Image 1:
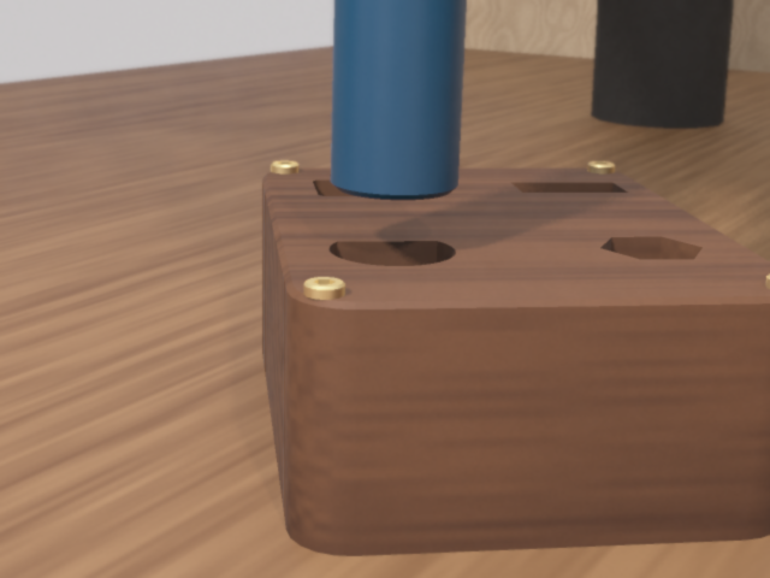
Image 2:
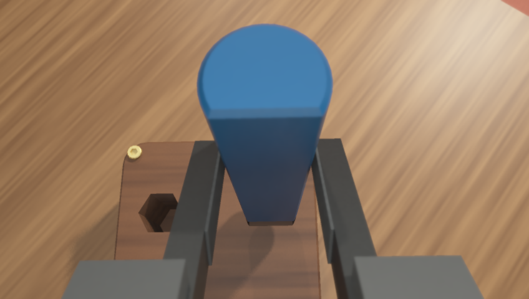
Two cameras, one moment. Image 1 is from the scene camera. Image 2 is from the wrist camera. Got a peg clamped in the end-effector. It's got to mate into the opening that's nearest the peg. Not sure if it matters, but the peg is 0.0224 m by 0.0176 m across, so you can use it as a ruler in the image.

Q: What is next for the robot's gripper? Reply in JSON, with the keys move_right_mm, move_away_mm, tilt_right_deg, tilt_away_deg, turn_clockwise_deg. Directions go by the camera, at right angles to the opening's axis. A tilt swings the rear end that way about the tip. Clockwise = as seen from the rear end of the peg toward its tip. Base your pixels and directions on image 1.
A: {"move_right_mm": 0.0, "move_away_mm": 0.0, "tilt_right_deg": 0, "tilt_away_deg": 0, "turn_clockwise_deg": 0}
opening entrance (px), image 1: [392, 249]
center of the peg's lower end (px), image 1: [394, 188]
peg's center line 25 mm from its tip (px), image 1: [398, 43]
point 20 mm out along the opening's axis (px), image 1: [395, 137]
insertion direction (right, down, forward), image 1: [-0.03, 0.96, 0.27]
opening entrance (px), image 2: [270, 210]
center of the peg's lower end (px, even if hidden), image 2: [270, 206]
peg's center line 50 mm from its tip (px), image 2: [269, 174]
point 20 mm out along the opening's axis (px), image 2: [270, 201]
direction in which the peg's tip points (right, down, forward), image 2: [0.02, 0.31, 0.95]
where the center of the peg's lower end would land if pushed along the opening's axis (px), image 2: [270, 210]
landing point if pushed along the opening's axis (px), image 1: [392, 249]
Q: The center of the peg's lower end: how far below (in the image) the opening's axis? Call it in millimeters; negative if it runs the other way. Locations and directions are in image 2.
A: 0.0
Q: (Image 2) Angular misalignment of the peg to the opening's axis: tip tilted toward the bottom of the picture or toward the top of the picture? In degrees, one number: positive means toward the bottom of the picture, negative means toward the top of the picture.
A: 0
